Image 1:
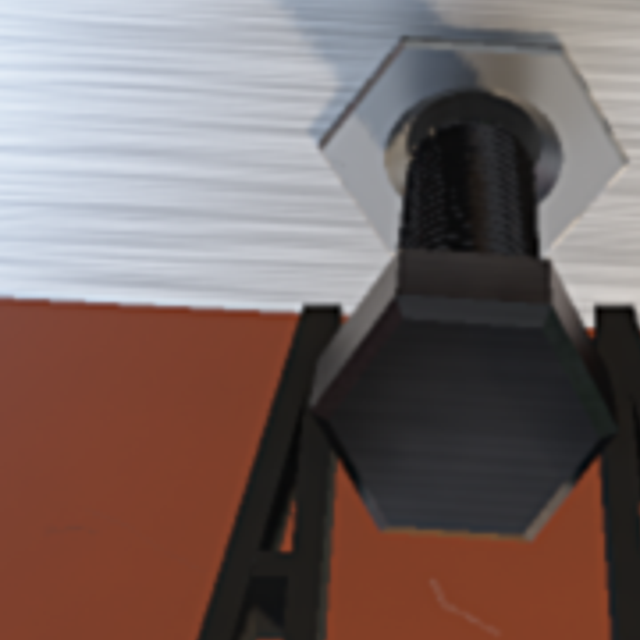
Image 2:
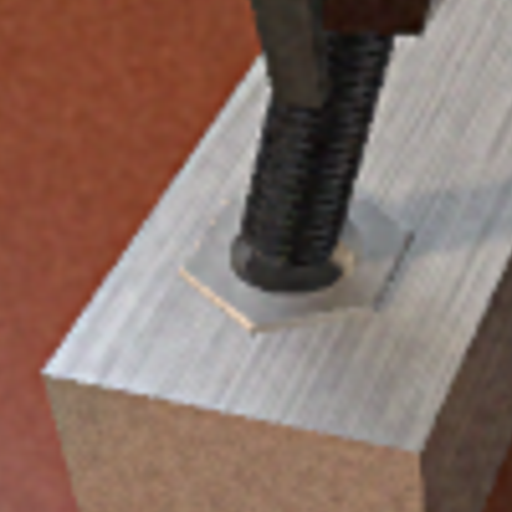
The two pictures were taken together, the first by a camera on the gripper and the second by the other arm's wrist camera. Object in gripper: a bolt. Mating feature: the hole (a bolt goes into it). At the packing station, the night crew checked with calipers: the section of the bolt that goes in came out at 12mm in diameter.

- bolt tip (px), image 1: [470, 177]
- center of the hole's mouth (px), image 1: [473, 158]
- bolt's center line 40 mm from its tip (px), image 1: [465, 384]
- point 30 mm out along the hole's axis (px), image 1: [474, 392]
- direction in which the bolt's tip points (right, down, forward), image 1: [0.01, -0.36, 0.93]
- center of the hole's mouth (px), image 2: [296, 250]
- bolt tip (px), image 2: [289, 236]
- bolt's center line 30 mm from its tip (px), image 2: [339, 35]
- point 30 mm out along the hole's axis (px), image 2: [270, 35]
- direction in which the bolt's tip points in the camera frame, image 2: [-0.21, 0.66, 0.72]
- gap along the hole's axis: 0.0017 m
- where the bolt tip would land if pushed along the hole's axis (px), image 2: [290, 247]
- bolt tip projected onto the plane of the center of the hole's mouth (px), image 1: [470, 166]

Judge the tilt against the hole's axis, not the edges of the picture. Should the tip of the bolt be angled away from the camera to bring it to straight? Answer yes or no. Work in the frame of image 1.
no

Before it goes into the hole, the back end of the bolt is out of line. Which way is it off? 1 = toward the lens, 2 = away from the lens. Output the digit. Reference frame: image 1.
1

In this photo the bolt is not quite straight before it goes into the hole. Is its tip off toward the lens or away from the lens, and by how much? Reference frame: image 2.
Away from the lens, 6°

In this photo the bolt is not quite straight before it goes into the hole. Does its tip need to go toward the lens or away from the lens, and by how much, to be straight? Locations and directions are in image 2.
Toward the lens, 6°
